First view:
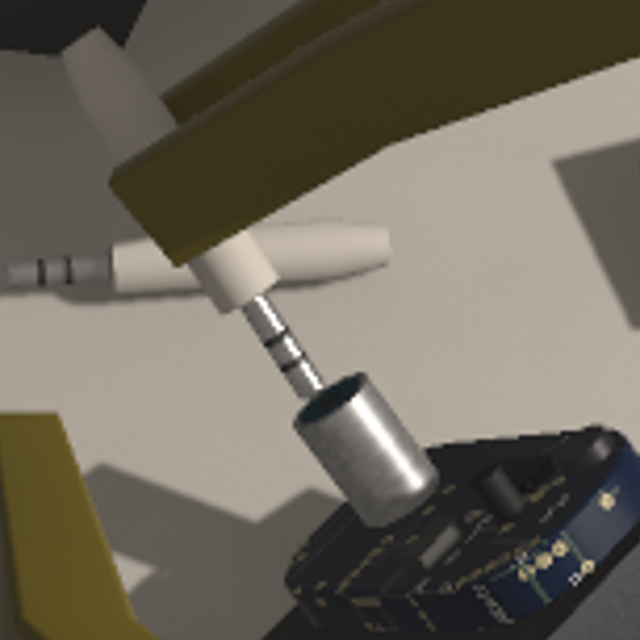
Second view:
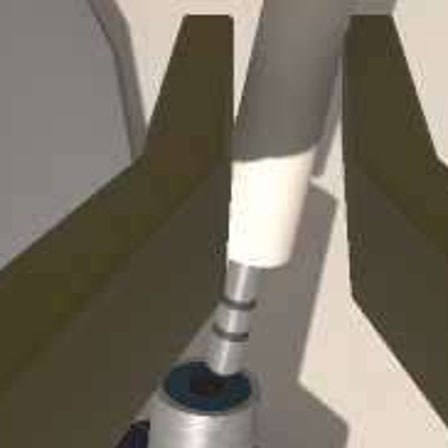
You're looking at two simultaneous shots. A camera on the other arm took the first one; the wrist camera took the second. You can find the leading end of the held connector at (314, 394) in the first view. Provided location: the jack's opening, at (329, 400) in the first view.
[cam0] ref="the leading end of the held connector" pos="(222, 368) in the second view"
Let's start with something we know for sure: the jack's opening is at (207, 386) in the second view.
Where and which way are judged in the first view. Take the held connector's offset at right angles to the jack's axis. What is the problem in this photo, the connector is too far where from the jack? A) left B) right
A
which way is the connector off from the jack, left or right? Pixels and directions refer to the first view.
left
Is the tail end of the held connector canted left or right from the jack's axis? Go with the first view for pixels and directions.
Right
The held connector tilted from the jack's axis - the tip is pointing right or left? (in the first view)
Left
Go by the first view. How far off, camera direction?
1.8 mm too far from the camera.
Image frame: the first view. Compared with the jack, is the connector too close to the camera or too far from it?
Too far
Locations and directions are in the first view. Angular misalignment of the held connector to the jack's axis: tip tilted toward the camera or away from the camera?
Toward
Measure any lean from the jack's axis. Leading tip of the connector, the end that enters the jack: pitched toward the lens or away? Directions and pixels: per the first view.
Toward the lens
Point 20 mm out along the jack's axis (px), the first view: (229, 266)
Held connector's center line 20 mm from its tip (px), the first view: (220, 252)
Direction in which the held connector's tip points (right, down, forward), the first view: [0.57, 0.82, 0.12]
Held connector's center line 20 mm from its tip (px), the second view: (264, 189)
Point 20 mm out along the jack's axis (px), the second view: (224, 202)
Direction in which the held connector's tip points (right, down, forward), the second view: [-0.21, 0.89, 0.39]
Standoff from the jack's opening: 1.2 mm
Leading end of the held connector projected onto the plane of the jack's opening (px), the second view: (221, 378)
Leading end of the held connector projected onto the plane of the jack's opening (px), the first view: (320, 401)
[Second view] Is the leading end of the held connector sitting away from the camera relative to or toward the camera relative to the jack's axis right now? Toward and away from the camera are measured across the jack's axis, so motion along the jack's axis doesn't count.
Away
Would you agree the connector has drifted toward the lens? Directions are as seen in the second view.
No
